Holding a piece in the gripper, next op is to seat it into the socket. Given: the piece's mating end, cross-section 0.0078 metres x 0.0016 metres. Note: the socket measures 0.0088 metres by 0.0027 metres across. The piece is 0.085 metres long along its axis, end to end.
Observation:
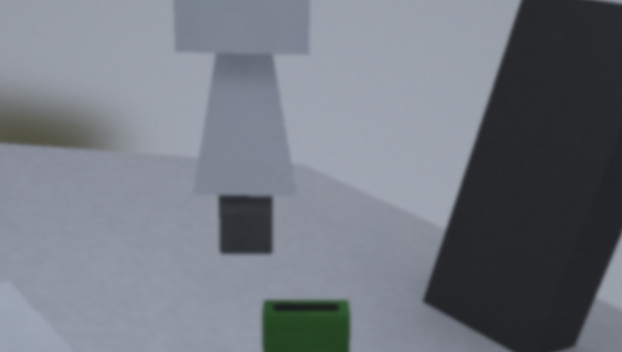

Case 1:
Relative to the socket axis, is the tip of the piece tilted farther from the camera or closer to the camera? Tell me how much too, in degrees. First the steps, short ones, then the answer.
If it were straight, the piece would be seen about 73° from end-on
It's seen about 72° from end-on
Its tail end leans 73 - 72 = 1° closer to the camera, so its tip points farther from the camera
=> Farther, 1°
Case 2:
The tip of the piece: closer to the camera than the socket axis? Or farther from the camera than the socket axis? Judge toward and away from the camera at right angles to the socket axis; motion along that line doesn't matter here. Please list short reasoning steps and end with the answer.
Tip at (246, 252), socket at (306, 307)
Gap along the axis ≈ 5.3 mm
Pushed straight in, it lands at (247, 286)
Its miss has a component of 21.6 px farther from the camera
Scale that way ≈ 2.46 px/mm
Offset = 21.6 / 2.46 = 8.8 mm
=> Farther
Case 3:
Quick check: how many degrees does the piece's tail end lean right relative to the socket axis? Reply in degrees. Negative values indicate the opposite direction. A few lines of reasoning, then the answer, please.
Tip at (246, 252)
30 mm back along its center line: (244, 36)
If it were straight, that would be at (240, 36)
The difference has a component of 4.7 px right
At about 7.57 px/mm, that's 4.7 / 7.57 = 0.6 mm
Its tail end leans asin(0.6 / 30) = 1° that way, so its tip points left
=> 1
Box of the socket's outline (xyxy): [273, 303, 338, 310]
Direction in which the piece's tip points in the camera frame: [-0.02, 0.94, 0.33]
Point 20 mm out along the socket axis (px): (306, 161)
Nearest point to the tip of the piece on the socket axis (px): (306, 271)
